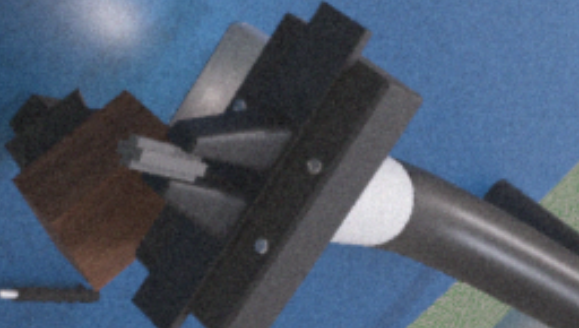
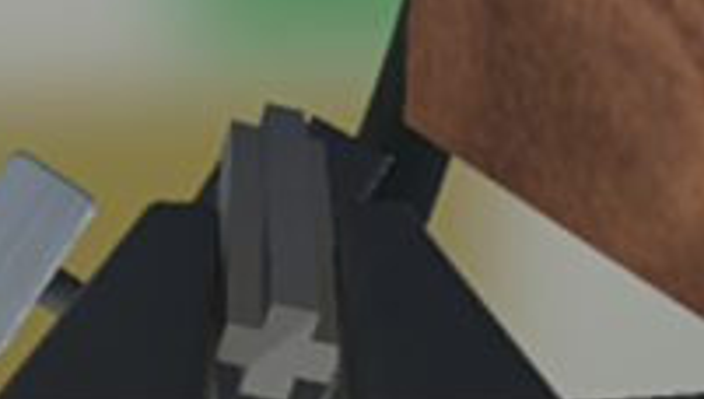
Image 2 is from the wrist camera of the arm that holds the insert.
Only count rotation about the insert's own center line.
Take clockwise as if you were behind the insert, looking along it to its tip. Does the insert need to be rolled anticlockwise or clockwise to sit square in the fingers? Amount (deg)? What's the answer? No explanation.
Anticlockwise, 16°
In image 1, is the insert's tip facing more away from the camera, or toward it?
Toward
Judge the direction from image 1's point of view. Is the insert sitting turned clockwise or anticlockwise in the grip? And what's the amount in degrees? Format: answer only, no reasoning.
Anticlockwise, 16°
